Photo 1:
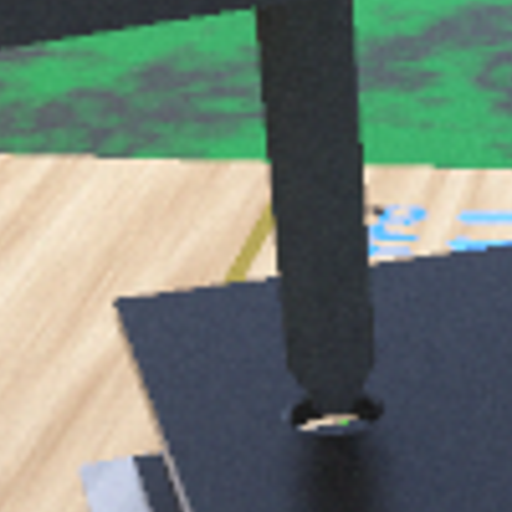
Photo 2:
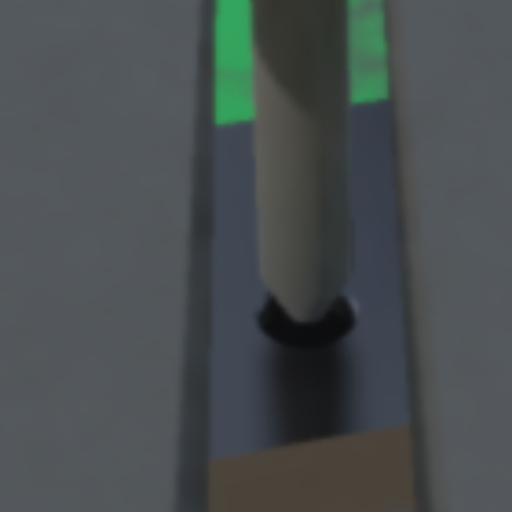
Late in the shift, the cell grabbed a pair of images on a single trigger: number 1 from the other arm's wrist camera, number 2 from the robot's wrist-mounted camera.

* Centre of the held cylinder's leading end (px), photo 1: (334,409)
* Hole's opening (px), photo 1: (334,411)
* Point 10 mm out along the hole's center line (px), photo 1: (325,283)
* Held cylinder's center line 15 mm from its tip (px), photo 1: (319,215)
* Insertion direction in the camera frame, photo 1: [-0.01, 0.87, 0.49]
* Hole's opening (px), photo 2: (307,313)
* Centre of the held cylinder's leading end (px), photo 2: (306,311)
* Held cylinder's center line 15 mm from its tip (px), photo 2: (302,136)
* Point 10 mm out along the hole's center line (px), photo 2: (303,197)
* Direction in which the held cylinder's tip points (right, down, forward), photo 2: [0.01, 0.87, 0.50]
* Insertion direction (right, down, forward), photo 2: [0.02, 0.87, 0.49]
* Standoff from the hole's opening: 0.0002 m
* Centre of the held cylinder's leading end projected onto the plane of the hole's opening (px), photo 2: (306,312)
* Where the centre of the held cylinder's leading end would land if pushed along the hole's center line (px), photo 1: (334,411)
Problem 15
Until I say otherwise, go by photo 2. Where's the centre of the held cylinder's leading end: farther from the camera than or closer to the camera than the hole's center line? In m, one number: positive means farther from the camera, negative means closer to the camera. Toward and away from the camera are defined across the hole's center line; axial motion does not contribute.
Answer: 0.0000
